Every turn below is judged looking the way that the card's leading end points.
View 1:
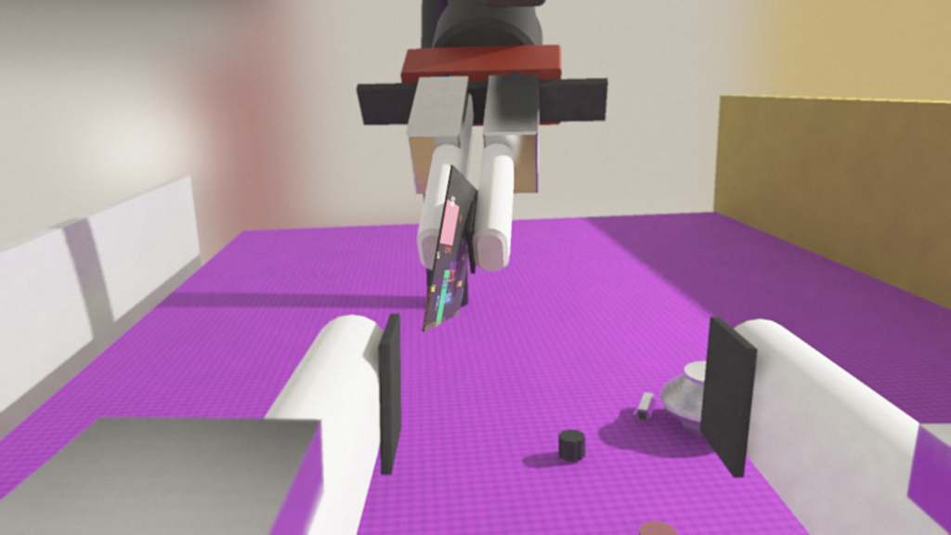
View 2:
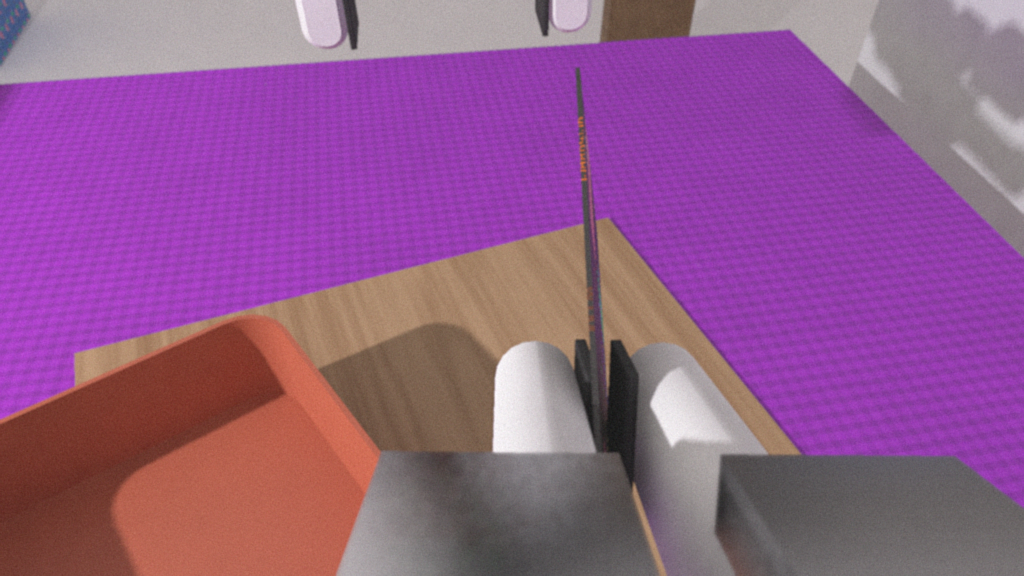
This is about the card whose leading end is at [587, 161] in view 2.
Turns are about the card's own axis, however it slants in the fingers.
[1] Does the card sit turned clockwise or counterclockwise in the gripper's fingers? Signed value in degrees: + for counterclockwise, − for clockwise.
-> 10
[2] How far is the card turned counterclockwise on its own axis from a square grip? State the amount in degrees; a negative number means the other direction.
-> 10
